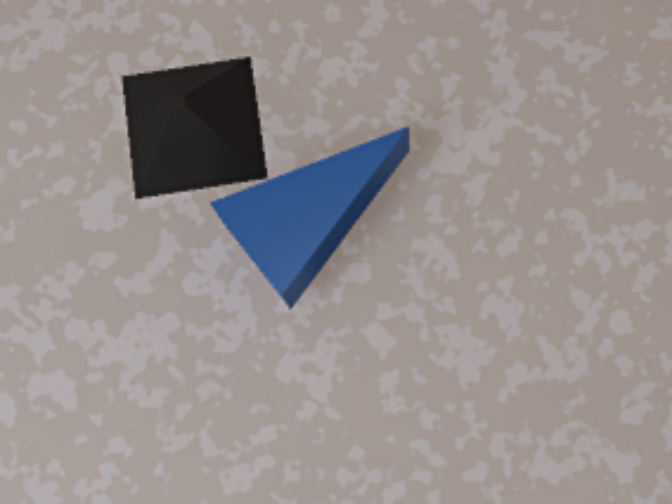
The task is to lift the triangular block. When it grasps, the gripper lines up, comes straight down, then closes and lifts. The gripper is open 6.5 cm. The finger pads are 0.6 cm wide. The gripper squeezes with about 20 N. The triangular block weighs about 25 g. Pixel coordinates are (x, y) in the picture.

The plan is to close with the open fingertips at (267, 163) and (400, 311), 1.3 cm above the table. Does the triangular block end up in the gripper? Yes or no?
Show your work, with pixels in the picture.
Way in: clear.
The fingers overlap it by 1.0 cm from their tips.
Width at the pads: 2.4 cm
Once gripped, the pads press on it about 15° from head-on.
Weight: about 25 g
Center of mass: (304, 217), 0.3 cm horizontally from the middle of where it's gripped
The pads can hold that.
Answer: Yes
